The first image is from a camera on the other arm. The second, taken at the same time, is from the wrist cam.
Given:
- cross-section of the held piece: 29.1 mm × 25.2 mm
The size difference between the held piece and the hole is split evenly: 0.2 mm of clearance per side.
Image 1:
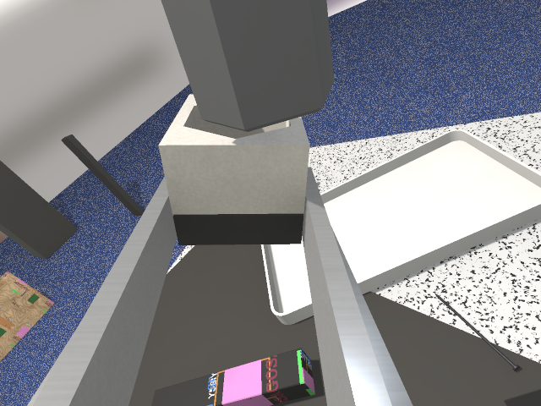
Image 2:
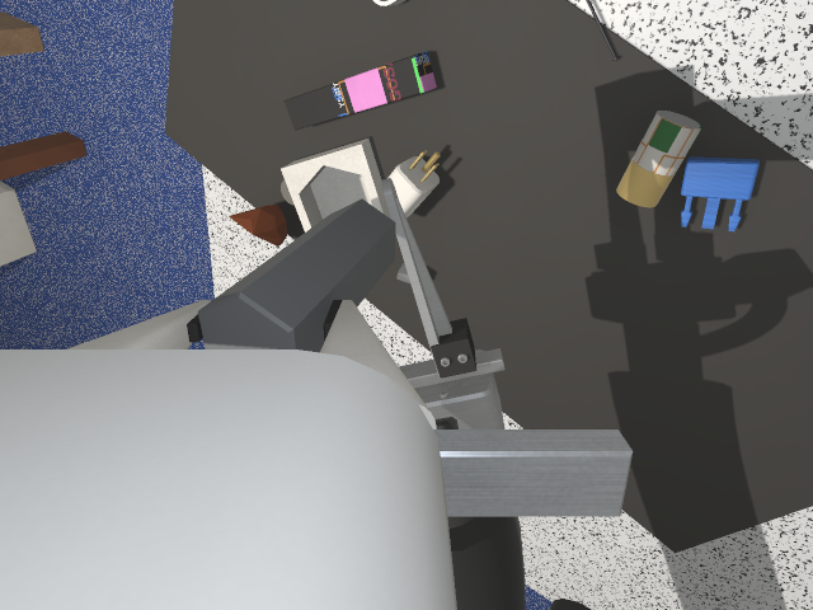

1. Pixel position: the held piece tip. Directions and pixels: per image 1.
[269, 104]
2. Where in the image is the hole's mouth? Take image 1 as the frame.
[239, 115]
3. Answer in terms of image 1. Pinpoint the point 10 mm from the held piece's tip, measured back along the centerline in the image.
[259, 54]
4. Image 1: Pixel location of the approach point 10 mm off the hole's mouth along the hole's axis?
[237, 74]
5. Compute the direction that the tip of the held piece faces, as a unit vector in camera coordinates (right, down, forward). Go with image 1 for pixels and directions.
[0.21, 0.81, 0.55]
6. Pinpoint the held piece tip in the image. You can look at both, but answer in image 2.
[363, 236]
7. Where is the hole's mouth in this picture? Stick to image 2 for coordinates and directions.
[336, 203]
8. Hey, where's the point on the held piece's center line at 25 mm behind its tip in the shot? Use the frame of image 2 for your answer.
[336, 261]
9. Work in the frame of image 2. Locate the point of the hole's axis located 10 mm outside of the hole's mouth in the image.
[331, 210]
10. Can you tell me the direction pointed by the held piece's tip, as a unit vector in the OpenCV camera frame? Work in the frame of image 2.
[0.28, -0.45, 0.85]
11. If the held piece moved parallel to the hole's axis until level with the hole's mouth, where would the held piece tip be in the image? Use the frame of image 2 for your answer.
[366, 230]
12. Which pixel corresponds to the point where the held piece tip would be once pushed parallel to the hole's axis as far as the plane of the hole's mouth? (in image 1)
[269, 135]
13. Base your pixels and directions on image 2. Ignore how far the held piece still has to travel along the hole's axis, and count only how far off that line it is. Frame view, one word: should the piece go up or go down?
up
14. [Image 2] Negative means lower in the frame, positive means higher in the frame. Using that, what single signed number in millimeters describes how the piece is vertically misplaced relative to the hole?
-10.3 mm
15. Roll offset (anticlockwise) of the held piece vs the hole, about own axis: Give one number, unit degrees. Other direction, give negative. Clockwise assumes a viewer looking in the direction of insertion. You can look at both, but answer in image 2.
-19
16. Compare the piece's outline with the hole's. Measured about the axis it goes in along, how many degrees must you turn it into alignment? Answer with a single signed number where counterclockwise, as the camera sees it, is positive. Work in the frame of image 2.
+19 degrees
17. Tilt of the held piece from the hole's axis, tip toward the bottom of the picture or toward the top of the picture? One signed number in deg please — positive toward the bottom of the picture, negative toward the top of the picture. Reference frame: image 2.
-3
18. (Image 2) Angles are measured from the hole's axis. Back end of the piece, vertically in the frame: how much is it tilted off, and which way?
3°, down
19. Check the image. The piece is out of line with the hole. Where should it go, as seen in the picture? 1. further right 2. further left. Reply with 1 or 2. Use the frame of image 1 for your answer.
2
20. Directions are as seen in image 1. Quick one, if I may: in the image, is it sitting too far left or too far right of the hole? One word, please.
right
